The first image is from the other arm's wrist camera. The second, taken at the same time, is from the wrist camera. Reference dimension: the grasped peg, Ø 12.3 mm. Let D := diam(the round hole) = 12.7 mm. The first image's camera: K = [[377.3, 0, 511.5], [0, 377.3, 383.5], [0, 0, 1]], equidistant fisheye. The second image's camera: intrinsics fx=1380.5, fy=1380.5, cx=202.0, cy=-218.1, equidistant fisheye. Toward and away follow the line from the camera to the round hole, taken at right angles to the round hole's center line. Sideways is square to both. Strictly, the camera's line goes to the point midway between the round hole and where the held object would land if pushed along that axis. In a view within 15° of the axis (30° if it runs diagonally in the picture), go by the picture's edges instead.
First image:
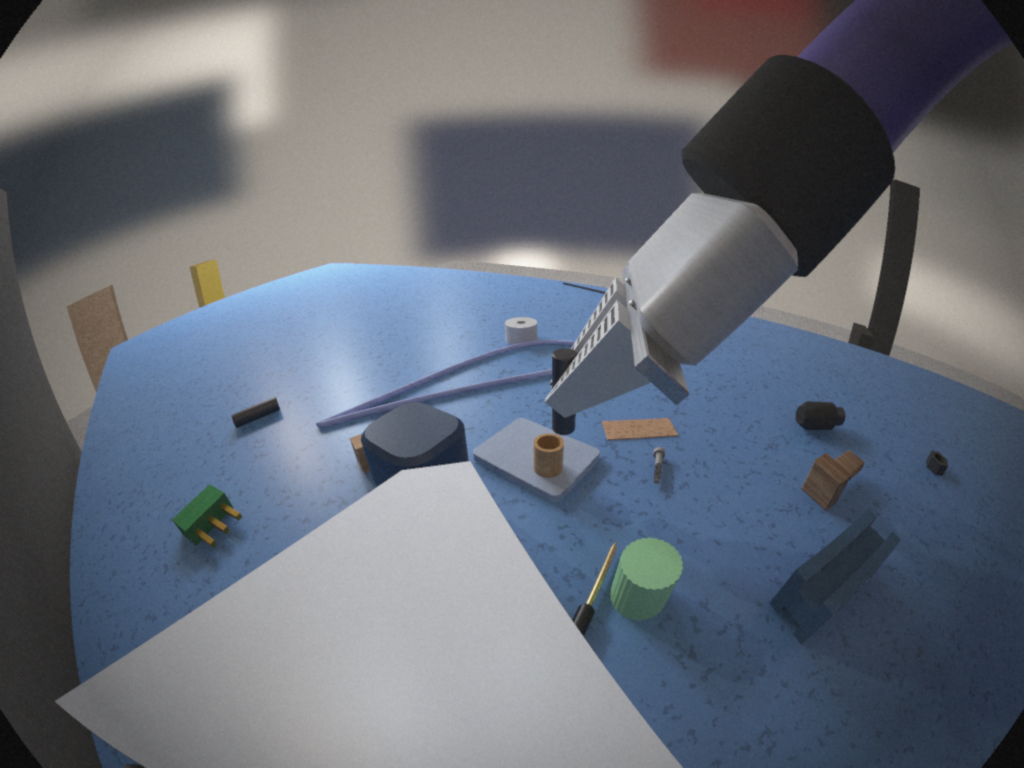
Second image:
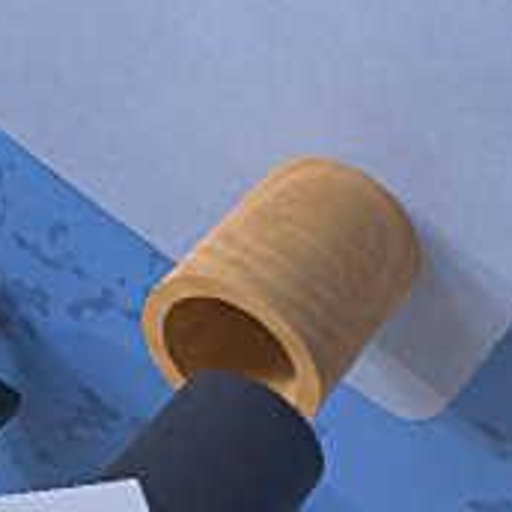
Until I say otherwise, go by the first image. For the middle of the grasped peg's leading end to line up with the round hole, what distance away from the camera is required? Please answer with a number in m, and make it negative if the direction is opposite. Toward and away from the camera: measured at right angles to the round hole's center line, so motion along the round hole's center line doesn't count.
-0.0015

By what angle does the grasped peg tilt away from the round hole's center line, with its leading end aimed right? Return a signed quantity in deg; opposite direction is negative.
1

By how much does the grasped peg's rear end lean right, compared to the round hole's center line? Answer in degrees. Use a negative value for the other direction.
-1

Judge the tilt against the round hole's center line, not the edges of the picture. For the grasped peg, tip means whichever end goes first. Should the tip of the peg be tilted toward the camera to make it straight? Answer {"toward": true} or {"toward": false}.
{"toward": true}

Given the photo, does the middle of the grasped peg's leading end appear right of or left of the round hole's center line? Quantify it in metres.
right, 0.0076 m

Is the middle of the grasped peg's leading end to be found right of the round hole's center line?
yes

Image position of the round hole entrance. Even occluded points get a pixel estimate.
(548, 442)

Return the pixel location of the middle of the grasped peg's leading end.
(563, 429)

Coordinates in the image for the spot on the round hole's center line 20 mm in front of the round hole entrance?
(549, 411)

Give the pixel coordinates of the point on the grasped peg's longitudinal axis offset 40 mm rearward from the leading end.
(564, 361)

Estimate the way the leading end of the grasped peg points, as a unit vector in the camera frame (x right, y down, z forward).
[0.06, 0.86, 0.51]

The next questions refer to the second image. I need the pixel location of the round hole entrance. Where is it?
(228, 359)

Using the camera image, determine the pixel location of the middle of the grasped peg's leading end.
(255, 428)

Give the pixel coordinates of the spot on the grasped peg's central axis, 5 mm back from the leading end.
(218, 473)

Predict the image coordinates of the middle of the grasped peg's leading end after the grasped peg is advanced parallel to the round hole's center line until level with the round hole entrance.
(308, 363)

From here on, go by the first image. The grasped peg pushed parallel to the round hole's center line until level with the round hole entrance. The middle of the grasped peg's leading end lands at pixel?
(563, 441)
